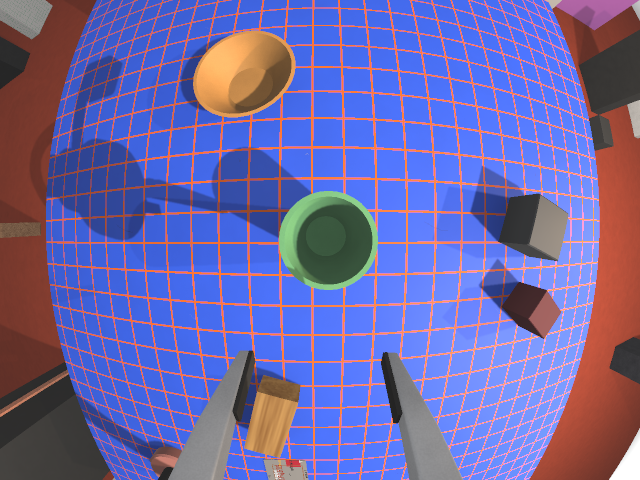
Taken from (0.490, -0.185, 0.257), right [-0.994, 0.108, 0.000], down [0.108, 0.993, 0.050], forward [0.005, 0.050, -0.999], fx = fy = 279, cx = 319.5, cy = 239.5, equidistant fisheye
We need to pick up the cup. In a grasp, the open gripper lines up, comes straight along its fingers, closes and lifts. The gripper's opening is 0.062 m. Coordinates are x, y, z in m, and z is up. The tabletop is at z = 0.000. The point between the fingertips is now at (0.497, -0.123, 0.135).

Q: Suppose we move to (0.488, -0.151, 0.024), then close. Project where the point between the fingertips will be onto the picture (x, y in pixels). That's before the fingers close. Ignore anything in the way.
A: (326, 266)

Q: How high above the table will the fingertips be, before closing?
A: 0.024 m

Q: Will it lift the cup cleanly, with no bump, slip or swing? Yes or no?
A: No

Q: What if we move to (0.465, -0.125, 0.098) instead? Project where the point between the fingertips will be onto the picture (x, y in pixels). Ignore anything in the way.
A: (371, 321)

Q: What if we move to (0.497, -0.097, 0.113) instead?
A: (323, 379)
